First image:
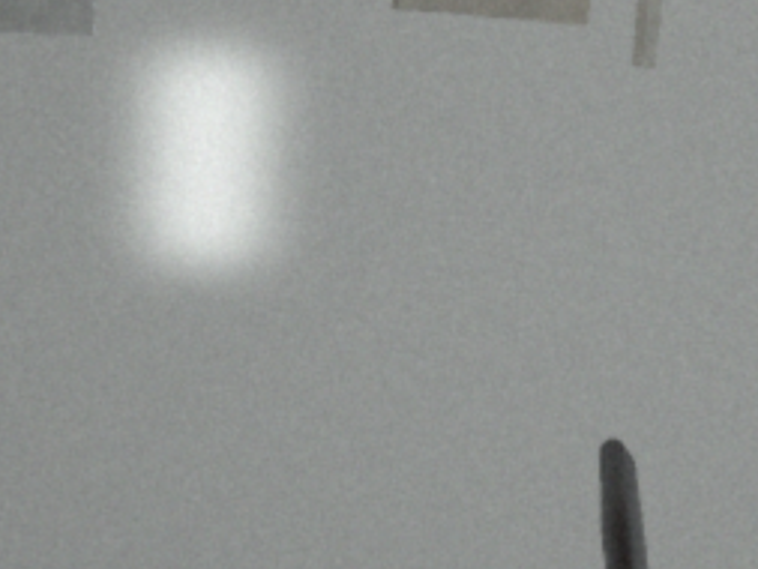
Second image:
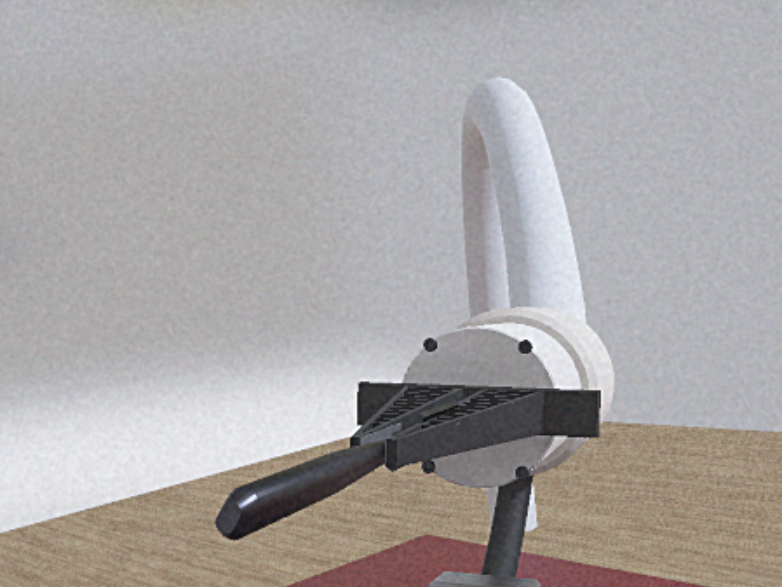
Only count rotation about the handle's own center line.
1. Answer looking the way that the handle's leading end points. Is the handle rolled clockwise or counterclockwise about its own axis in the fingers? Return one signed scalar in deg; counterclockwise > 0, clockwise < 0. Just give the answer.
30
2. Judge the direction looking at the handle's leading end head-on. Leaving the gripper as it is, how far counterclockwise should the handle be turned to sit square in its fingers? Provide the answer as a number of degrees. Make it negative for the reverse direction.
30
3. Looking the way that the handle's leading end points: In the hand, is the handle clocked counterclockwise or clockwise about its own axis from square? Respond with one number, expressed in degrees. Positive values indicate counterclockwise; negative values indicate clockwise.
30
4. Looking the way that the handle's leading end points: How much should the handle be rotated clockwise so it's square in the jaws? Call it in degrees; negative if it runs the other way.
30
